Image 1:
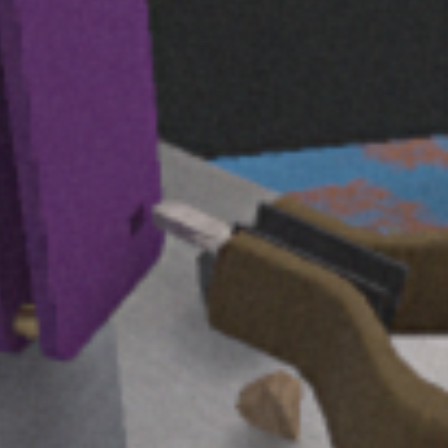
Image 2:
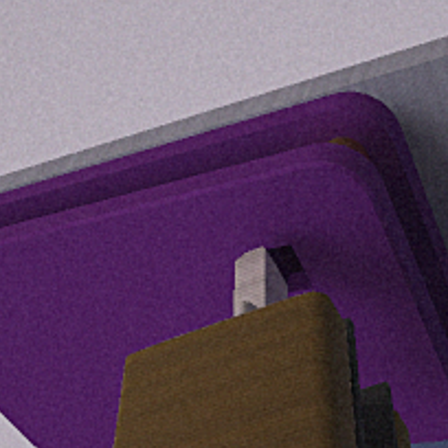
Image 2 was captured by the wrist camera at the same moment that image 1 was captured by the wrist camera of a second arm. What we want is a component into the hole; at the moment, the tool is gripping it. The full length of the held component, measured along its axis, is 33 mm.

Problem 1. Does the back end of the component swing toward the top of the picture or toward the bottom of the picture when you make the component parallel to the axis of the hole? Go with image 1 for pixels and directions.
up

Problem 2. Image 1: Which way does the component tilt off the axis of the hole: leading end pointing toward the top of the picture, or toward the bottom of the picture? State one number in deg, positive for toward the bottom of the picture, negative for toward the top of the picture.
-16.9

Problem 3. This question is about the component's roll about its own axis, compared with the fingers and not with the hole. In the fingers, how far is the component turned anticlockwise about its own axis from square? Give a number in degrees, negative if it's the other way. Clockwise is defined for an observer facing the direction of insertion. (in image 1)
0.0

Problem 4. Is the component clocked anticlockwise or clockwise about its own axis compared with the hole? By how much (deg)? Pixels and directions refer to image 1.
clockwise, 0.7°

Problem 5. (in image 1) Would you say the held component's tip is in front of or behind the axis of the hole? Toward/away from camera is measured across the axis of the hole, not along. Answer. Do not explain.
behind

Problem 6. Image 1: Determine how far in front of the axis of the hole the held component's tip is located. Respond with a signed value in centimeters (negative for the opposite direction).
-0.3

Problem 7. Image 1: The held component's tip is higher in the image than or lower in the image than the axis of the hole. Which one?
higher
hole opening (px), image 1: (137, 219)
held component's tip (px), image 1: (157, 210)
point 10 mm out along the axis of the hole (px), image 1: (191, 226)
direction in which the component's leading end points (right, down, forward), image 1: [-0.89, -0.38, 0.25]
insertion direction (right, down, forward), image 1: [-0.97, -0.10, 0.24]
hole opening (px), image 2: (286, 269)
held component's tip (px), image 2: (261, 261)
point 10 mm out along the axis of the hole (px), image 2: (258, 336)
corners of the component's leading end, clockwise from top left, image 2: (245, 253), (263, 246), (278, 268), (260, 275)
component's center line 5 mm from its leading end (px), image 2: (261, 296)
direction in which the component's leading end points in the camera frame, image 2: [-0.02, -0.80, 0.61]
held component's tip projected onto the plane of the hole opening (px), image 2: (268, 246)
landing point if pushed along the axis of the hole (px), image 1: (144, 208)

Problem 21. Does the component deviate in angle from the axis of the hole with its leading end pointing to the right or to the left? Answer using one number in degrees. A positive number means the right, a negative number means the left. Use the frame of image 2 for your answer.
-16.2

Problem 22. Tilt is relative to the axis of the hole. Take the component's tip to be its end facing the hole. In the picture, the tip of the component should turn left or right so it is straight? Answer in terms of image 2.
right
